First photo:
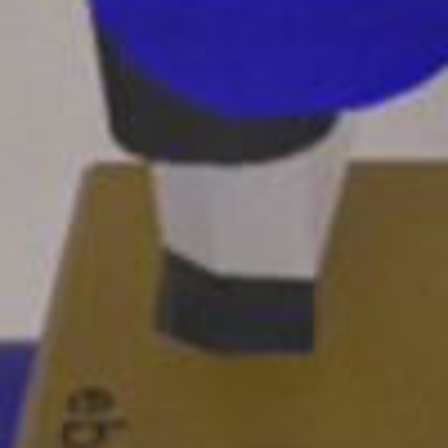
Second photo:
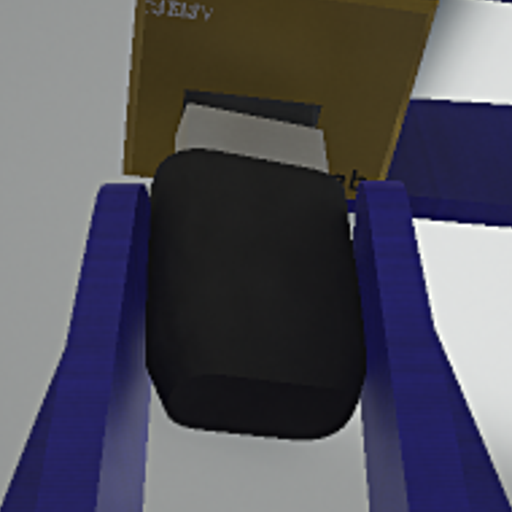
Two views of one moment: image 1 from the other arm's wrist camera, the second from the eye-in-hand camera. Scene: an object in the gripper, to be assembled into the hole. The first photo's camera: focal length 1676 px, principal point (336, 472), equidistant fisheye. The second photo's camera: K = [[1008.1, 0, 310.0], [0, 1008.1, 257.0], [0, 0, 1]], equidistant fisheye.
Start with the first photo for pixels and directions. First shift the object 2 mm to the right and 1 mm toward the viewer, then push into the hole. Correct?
No. That move goes the wrong way. Swing the object's back end 4° to the right and 3° away from the viewer, pivoting on its tip. Roll it 9° anticlockwise, as seen from its back end. Shift the object 2 mm to the left and 1 mm toward the viewer. Then slide it straight in.

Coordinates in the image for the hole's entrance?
(237, 273)

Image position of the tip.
(262, 192)

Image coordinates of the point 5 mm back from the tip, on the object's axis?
(255, 127)

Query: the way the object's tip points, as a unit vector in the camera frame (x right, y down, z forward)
[0.06, 0.73, 0.68]

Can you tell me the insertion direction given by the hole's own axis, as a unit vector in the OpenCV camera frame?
[0.00, 0.77, 0.64]

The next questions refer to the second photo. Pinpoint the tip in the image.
(244, 142)

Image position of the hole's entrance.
(248, 126)

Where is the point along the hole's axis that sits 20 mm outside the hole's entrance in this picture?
(247, 225)

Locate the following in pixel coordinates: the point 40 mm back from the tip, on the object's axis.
(260, 396)

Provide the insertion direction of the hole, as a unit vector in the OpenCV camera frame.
[-0.04, -0.72, 0.70]

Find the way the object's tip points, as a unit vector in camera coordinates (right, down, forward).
[-0.09, -0.77, 0.64]

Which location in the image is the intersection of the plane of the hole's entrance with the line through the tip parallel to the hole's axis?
(245, 116)

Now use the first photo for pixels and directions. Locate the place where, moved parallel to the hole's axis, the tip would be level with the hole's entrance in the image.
(265, 267)

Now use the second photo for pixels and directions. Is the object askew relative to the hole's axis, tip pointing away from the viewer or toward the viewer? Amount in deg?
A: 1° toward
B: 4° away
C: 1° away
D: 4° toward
D

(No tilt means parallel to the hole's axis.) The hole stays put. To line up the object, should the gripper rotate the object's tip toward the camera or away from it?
Rotate the tip 4° away from the camera.
